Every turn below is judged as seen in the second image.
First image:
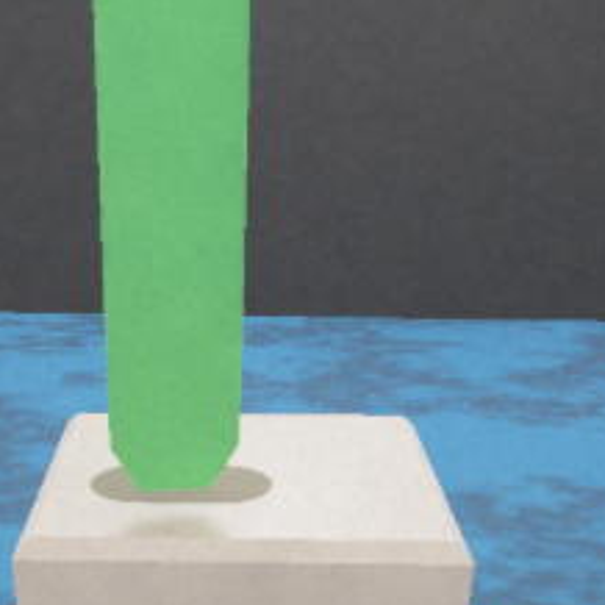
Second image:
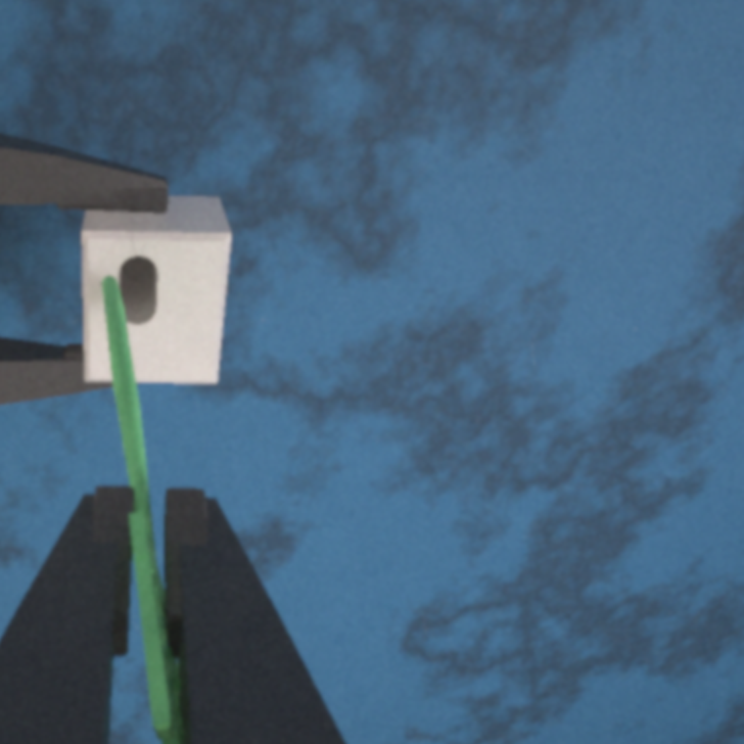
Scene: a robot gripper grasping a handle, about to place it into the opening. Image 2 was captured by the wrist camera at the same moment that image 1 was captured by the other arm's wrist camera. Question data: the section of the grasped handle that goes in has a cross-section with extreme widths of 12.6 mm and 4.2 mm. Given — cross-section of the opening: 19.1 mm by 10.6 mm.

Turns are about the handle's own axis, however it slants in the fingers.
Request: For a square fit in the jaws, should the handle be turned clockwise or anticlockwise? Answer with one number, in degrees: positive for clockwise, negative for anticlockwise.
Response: 14
